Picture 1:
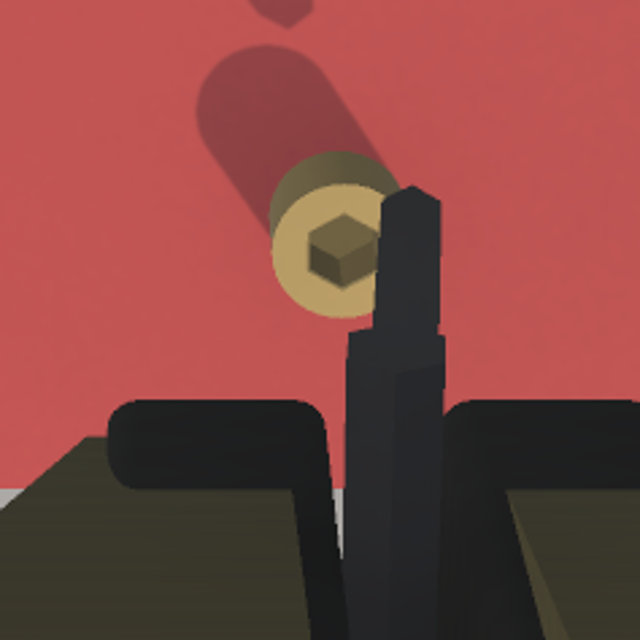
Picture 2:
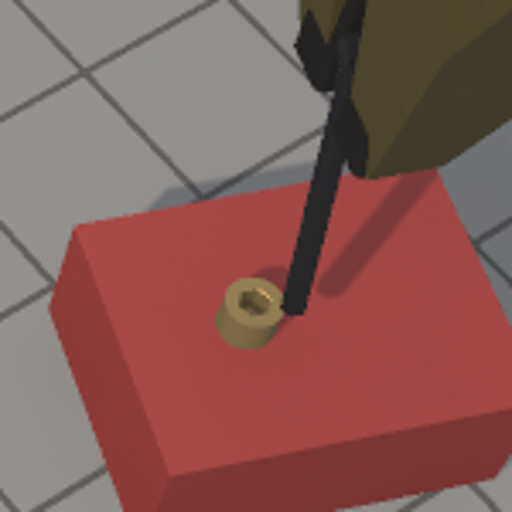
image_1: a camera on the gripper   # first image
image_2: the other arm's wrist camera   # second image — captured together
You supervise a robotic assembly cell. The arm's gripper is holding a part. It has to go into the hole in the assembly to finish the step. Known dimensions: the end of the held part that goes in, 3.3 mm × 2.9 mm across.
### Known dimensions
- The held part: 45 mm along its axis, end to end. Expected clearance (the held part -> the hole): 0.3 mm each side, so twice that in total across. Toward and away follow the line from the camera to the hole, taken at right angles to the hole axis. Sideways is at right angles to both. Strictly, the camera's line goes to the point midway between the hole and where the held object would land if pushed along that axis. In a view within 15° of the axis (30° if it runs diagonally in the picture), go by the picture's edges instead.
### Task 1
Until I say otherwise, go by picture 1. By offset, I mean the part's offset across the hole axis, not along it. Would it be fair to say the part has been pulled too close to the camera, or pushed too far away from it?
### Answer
pulled
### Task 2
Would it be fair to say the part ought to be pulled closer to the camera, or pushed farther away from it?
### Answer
pushed
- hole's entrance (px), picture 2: (255, 302)
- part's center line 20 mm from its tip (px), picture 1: (401, 416)
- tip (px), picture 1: (411, 214)
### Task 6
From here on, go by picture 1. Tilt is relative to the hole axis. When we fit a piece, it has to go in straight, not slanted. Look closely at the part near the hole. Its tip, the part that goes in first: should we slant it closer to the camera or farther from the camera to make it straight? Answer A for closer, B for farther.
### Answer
B
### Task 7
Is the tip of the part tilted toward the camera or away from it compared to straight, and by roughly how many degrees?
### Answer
Toward the camera, 2°
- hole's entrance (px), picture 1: (343, 251)
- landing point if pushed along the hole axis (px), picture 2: (287, 319)
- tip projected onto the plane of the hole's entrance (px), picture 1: (406, 195)
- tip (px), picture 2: (293, 307)
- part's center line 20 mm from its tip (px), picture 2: (321, 197)
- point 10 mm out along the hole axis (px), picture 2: (275, 255)
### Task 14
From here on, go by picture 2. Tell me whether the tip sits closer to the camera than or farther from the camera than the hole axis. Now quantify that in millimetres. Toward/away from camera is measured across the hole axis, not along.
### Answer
0.5 mm closer
